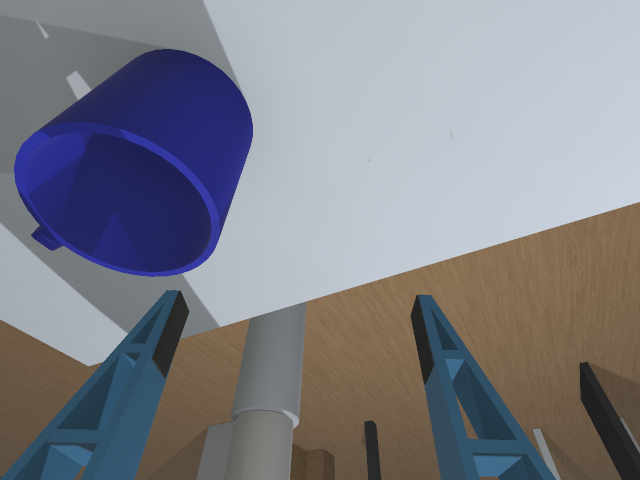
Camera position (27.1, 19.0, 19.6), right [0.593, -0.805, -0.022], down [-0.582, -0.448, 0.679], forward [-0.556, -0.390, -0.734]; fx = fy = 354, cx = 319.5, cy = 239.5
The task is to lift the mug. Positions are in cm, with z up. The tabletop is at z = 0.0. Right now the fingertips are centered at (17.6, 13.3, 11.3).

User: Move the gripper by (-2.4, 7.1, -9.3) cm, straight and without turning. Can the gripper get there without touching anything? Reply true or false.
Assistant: false
